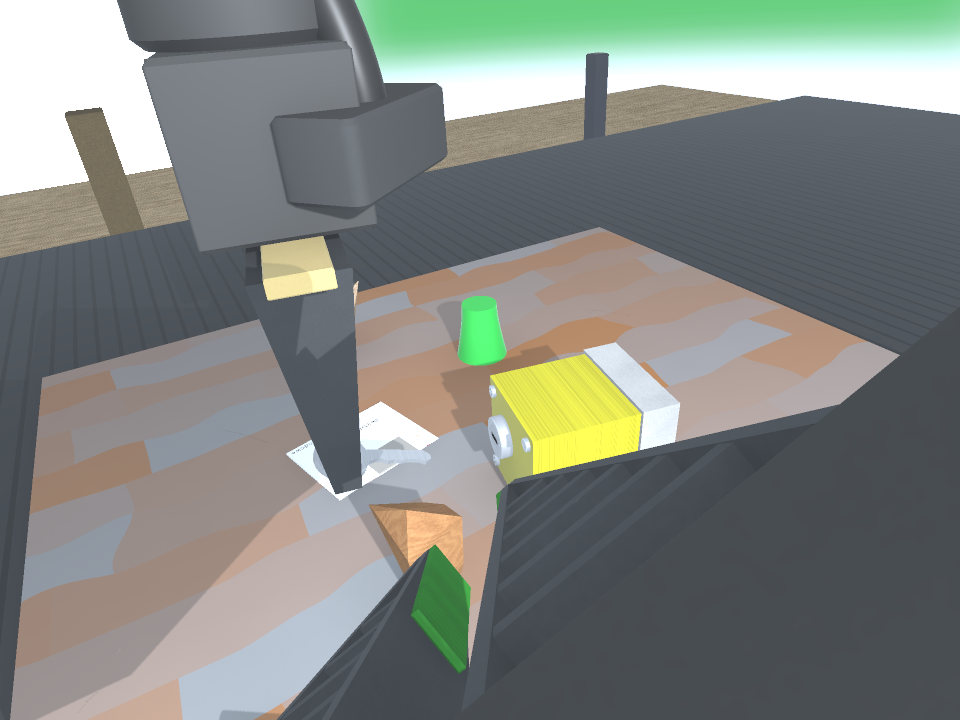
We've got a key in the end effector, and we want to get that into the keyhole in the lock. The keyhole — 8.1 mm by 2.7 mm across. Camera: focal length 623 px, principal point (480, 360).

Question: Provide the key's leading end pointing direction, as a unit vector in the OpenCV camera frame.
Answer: [0.87, 0.08, 0.48]

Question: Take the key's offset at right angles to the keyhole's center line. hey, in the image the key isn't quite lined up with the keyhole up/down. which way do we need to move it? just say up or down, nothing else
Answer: up

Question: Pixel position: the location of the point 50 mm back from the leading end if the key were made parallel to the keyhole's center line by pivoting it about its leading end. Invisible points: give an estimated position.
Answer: (318, 486)

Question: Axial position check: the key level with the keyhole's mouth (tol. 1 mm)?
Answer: no

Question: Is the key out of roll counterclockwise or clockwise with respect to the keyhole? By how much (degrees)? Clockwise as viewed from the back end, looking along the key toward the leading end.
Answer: Hard to tell from this view: probably between 26 degrees clockwise and 2 degrees counterclockwise. I'd look again from closer, or from another side.

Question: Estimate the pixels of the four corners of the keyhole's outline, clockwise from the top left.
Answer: (491, 431), (497, 441), (497, 445), (491, 435)

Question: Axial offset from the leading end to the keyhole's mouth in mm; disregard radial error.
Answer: 32.1 mm

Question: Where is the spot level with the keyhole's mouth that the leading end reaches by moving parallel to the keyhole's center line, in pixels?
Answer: (496, 440)

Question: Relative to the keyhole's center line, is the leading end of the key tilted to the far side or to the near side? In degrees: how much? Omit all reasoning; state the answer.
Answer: far side, 18 degrees

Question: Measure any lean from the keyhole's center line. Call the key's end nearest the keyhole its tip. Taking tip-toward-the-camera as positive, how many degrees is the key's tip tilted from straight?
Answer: -18 degrees

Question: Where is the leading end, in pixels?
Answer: (429, 457)

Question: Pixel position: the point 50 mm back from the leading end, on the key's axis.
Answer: (320, 458)

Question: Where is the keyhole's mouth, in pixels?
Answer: (494, 438)

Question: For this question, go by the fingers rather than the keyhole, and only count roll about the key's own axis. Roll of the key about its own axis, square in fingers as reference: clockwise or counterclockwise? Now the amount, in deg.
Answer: Can't tell exactly from this view: somewhere between 21 degrees clockwise and 7 degrees counterclockwise. I'd look again from closer, or from another side.

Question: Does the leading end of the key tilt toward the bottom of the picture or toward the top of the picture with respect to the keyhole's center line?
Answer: down
